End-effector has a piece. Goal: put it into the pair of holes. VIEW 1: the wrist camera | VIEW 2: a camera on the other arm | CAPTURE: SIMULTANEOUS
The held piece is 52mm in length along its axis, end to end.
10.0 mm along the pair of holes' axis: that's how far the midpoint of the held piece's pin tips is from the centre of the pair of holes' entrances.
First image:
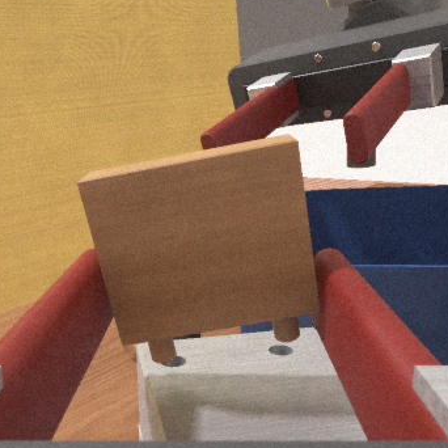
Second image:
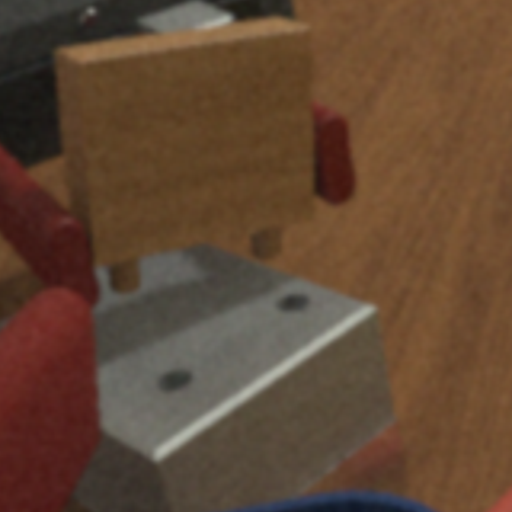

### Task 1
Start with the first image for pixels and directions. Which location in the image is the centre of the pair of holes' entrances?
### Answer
[228, 355]
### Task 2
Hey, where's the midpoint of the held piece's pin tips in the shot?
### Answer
[225, 348]
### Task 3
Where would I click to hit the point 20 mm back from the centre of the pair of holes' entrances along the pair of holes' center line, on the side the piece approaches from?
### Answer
[229, 294]
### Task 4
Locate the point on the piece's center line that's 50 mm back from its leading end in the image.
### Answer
[189, 165]
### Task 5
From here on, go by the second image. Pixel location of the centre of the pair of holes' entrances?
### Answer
[235, 340]
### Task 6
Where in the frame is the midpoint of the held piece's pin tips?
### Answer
[197, 271]
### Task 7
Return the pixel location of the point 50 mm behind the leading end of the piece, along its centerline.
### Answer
[185, 47]
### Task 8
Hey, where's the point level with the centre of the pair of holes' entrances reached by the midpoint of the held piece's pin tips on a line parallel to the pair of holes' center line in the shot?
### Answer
[206, 309]
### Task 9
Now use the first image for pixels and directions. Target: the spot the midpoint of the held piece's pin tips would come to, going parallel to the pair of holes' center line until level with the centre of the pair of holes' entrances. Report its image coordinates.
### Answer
[225, 380]
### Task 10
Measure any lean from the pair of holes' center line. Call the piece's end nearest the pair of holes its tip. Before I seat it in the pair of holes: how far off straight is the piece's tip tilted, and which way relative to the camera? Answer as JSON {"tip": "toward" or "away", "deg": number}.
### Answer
{"tip": "away", "deg": 2.5}
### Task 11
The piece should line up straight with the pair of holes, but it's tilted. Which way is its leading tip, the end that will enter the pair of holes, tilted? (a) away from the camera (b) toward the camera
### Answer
a
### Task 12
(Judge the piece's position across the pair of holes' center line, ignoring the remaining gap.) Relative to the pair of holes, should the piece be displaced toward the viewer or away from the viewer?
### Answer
Away from the viewer
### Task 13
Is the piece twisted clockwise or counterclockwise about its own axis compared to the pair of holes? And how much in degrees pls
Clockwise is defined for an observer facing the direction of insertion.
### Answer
Clockwise, 13.7°
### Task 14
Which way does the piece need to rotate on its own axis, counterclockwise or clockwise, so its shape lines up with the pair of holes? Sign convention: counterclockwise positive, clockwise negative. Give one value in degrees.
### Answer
13.7
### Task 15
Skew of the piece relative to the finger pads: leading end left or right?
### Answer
Right
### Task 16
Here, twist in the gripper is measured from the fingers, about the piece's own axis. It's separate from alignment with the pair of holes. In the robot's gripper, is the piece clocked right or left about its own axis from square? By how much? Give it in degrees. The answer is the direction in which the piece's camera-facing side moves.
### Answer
Right, 0.2°
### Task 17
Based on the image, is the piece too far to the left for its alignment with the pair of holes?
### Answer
Yes
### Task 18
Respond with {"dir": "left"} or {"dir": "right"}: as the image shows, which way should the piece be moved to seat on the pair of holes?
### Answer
{"dir": "right"}
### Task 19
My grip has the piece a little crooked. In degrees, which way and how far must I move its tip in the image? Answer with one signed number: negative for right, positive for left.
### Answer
10.8°
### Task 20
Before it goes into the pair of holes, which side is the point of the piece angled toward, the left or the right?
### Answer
It's angled toward the right.
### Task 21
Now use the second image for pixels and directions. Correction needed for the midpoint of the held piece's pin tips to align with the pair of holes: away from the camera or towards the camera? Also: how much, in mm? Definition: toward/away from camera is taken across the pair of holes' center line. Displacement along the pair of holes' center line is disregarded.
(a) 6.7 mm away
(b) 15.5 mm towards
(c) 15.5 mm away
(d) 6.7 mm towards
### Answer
b
